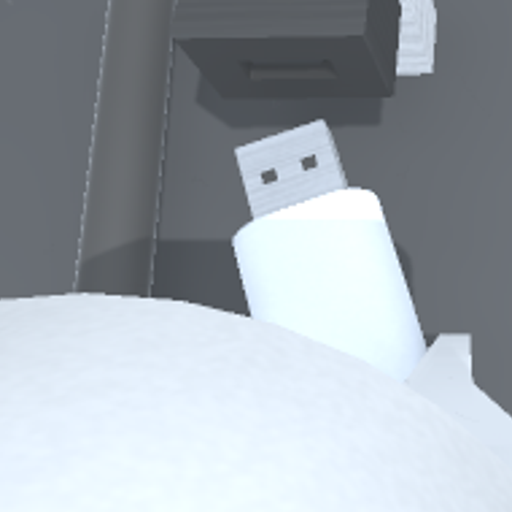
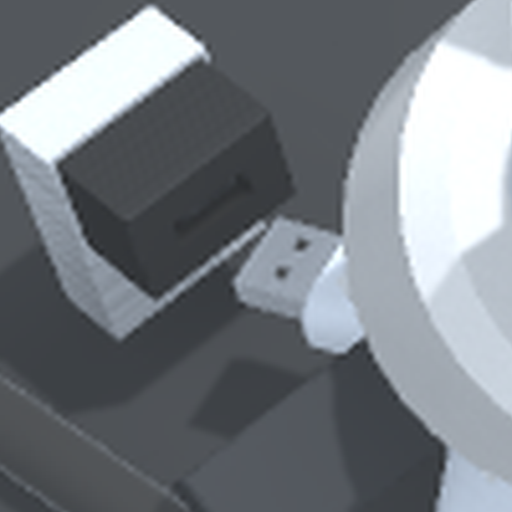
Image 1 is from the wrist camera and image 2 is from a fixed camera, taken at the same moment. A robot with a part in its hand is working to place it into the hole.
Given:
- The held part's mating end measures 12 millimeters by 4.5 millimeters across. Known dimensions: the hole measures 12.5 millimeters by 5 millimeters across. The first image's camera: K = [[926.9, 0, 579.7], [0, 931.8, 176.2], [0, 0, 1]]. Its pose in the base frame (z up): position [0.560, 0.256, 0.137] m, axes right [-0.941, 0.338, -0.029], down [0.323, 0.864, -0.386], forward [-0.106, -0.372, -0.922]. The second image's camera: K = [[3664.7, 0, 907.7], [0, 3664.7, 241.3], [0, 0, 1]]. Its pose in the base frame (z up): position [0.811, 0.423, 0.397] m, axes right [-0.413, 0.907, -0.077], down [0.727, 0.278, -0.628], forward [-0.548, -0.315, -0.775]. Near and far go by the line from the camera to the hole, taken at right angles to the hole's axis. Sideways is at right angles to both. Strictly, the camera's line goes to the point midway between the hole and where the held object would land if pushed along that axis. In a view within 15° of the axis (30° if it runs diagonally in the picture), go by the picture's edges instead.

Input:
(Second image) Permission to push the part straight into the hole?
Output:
Not yet. Swing the part's rear end 20° down in the image and 8° toward the camera, pivoting on its tip. Move the part 2 mm up in the image and 3 mm toward the camera. Then push it straight in.
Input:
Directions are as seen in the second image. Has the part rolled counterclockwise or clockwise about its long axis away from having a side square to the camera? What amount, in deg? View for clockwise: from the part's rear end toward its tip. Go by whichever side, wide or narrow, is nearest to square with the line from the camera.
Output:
Clockwise, 34°
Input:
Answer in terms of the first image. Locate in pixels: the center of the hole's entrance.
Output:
(288, 69)
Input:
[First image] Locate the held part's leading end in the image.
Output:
(283, 140)
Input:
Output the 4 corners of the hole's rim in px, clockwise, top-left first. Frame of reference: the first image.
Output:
(235, 60), (329, 59), (339, 77), (249, 79)
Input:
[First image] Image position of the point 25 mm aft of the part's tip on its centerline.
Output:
(333, 310)
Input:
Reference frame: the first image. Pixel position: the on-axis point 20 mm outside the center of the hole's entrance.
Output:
(269, 209)
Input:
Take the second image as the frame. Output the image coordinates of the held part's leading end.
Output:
(257, 258)
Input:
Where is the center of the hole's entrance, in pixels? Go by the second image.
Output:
(213, 207)
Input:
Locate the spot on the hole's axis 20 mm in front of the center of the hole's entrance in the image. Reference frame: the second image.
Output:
(309, 284)
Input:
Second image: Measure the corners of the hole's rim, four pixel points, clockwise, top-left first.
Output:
(172, 223), (245, 168), (254, 192), (181, 247)
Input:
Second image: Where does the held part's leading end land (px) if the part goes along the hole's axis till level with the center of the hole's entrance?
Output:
(215, 224)
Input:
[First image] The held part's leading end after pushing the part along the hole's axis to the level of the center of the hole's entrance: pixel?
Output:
(291, 80)
